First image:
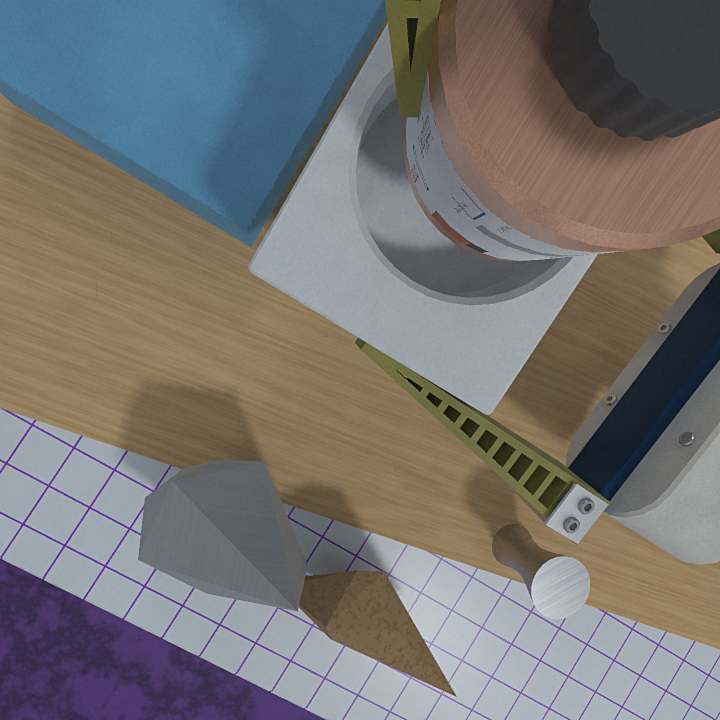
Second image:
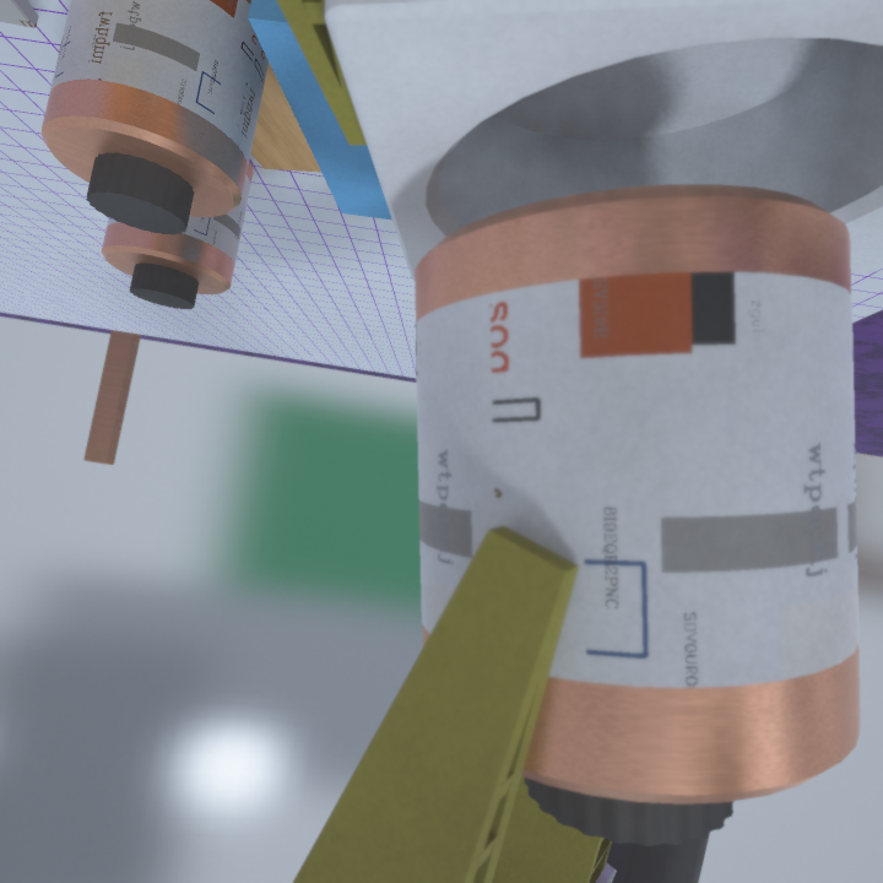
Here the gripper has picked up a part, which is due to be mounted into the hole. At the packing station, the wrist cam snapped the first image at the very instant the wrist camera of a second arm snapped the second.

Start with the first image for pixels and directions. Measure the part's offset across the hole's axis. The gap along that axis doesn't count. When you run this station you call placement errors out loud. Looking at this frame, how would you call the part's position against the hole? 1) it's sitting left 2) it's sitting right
2
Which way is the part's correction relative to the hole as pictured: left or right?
Left
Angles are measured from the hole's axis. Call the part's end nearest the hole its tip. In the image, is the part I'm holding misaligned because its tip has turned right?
Yes
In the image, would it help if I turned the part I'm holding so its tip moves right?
No
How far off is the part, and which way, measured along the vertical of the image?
5.3 mm toward the top
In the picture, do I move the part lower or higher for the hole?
Move it lower in the picture.
